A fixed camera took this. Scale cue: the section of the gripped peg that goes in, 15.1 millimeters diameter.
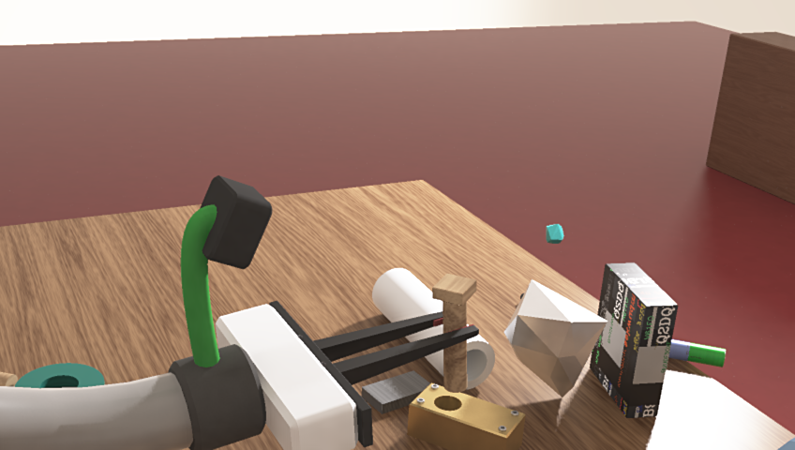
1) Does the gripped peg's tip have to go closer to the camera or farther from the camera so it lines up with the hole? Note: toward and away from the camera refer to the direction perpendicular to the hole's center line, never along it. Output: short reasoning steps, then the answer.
Tip at [455, 386], hole at [447, 403]
Gap along the axis ≈ 16.7 mm
Pushed straight in, it lands at [453, 408]
Its miss has a component of 4.5 px closer to the camera
Scale that way ≈ 0.83 px/mm
Offset = 4.5 / 0.83 = 5.4 mm
So: Farther

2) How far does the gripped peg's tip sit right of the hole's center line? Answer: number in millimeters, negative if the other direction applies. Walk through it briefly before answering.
Tip at [455, 386], hole at [447, 403]
Gap along the axis ≈ 16.7 mm
Pushed straight in, it lands at [453, 408]
Its miss has a component of 5.9 px right
Scale that way ≈ 1.53 px/mm
Offset = 5.9 / 1.53 = 3.9 mm
So: +3.9

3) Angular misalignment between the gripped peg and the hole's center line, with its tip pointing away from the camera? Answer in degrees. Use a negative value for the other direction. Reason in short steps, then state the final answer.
If it were straight, the gripped peg would be seen about 59° from end-on
It's seen about 56° from end-on
Its top leans 59 - 56 = 3° closer to the camera, so its tip points farther from the camera
So: +3

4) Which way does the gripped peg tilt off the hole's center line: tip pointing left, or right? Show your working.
Tip at [455, 386]
50 mm back along its center line: [454, 319]
If it were straight, that would be at [461, 317]
The difference has a component of 6.9 px left
At about 1.6 px/mm, that's 6.9 / 1.6 = 4.3 mm
Its top leans asin(4.3 / 50) = 5° that way, so its tip points right
So: Right

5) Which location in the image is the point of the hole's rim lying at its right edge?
[461, 404]

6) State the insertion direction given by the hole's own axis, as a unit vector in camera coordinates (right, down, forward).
[-0.06, 0.93, 0.37]

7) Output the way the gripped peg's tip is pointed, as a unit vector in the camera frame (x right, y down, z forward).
[0.03, 0.91, 0.42]
